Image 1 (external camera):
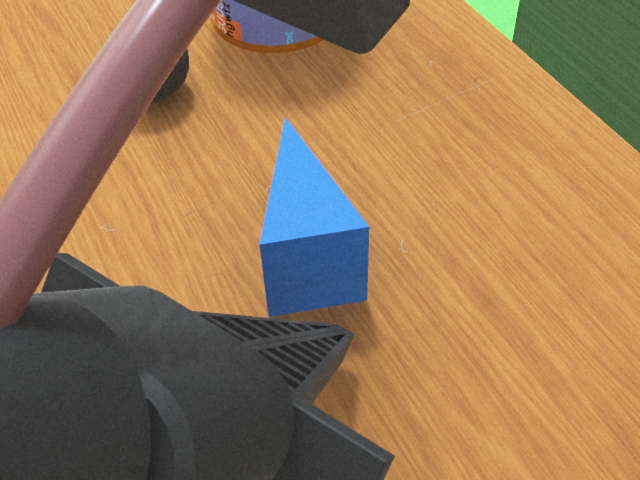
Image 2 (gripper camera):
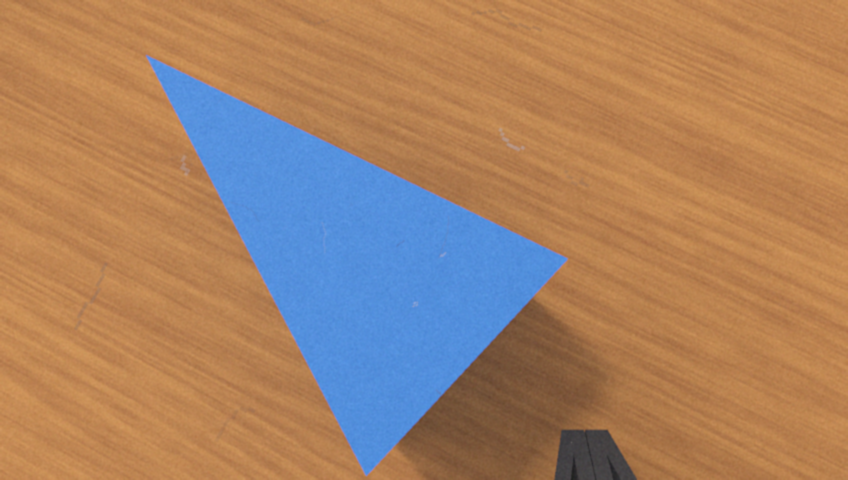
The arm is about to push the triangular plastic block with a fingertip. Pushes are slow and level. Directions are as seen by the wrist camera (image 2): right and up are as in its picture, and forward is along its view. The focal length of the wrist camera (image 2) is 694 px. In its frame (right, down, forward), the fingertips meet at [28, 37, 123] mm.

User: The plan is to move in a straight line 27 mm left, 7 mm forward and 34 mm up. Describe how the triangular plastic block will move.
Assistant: It slides, and turns counterclockwise by about 25° (seen from above).
